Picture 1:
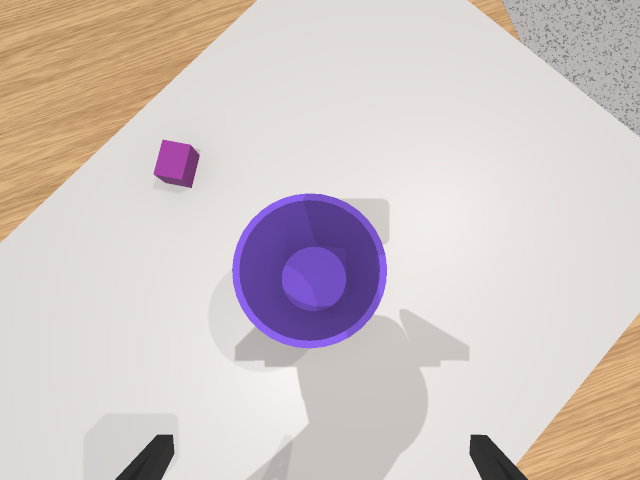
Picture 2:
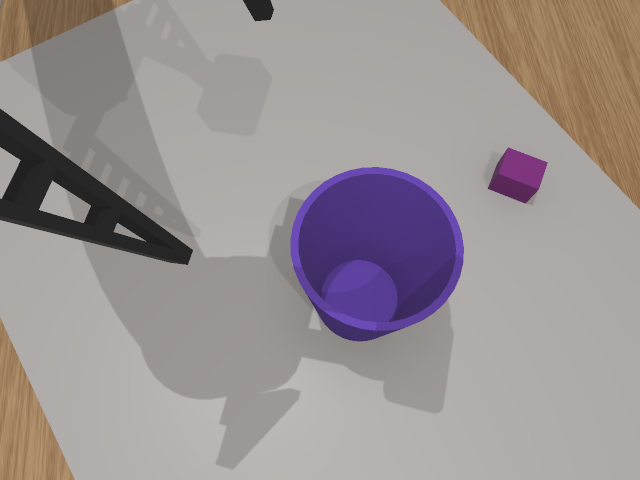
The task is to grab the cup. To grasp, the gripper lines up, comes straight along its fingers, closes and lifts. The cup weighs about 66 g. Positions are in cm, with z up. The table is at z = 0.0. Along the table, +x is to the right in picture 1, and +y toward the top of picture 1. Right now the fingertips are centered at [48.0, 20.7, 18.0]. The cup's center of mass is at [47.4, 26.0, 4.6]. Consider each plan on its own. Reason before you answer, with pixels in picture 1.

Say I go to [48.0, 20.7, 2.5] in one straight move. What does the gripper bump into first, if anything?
Path of the gripper's tip: [321, 444] to [322, 358]
Height above the table: 18.0 cm to 2.5 cm
Nothing is in the way.
Answer: Nothing

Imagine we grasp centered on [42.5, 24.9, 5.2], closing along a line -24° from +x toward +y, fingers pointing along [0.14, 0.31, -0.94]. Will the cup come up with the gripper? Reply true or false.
Open fingertips: [171, 265] and [288, 318]
Their height above the table: 5.2 cm
Way in: a finger hits the cup at [280, 330].
Answer: false

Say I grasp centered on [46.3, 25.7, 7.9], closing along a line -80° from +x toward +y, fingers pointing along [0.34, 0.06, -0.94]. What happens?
Open fingertips: [277, 205] and [301, 351]
Their height above the table: 7.9 cm
Way in: clear.
The fingers overlap it by 1.9 cm from their tips.
Width at the pads: 6.9 cm
Once gripped, the pads press on it about 20° from head-on.
Weight: about 66 g
Center of mass: [312, 275]
The pads can hold that.
Answer: It's held firmly, and lifts cleanly.

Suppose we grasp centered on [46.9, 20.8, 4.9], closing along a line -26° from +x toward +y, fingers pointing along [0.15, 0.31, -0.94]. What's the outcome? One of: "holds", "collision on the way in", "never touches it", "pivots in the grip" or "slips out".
Open fingertips: [244, 332] and [363, 393]
Their height above the table: 4.9 cm
Way in: clear.
Between the pads: nothing. They close 1.4 cm to the side of it.
Answer: never touches it
